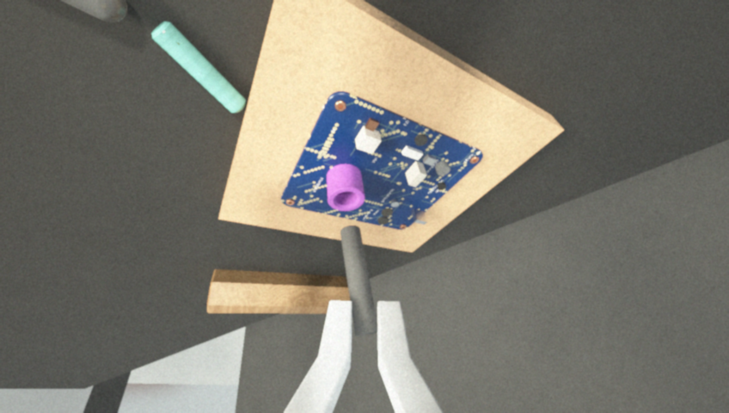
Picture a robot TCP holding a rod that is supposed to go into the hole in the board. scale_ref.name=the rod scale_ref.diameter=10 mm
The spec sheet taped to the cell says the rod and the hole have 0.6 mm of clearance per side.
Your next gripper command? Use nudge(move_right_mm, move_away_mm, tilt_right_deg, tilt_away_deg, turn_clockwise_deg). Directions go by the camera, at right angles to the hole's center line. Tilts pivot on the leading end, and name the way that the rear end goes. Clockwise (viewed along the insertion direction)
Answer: nudge(-0.1, -8.6, -3, -7, 0)
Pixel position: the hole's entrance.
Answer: (346, 200)
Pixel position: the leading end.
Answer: (350, 229)
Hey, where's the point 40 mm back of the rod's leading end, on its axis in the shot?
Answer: (363, 312)
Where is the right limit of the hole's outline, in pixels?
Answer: (357, 199)
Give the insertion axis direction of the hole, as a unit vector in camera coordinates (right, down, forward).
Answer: [-0.12, -0.79, 0.60]
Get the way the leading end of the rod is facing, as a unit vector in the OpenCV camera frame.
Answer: [-0.17, -0.85, 0.50]
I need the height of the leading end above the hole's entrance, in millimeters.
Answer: 11.9 mm
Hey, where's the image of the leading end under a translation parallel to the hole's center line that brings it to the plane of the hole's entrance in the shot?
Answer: (347, 210)
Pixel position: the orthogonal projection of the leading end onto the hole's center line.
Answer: (348, 219)
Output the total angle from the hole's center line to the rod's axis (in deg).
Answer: 7°
